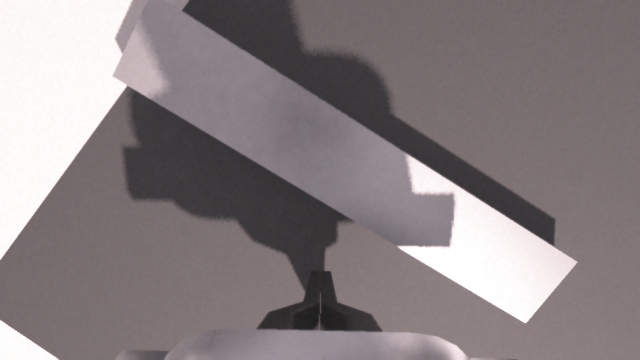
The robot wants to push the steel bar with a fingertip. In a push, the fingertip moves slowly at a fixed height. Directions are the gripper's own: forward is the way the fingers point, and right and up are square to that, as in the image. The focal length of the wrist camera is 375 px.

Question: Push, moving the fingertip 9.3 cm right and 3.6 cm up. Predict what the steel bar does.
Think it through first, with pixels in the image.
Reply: The push goes from [320, 296] to [552, 221].
In the image, it goes mostly right.
The center of mass is at [355, 169].
The push's line passes below the center of mass.
Pushing right, below the center of mass, turns it counterclockwise.
Answer: It slides, and turns counterclockwise by about 25° (seen from above).

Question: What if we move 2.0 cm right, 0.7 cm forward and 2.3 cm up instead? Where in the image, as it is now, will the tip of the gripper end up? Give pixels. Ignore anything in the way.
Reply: [366, 240]

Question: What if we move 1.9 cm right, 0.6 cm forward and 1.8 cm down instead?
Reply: [361, 326]

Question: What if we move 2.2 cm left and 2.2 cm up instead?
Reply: [267, 247]

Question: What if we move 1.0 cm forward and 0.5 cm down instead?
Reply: [319, 293]

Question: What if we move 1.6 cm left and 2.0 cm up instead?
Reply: [282, 252]

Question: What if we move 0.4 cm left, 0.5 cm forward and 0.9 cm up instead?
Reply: [311, 272]
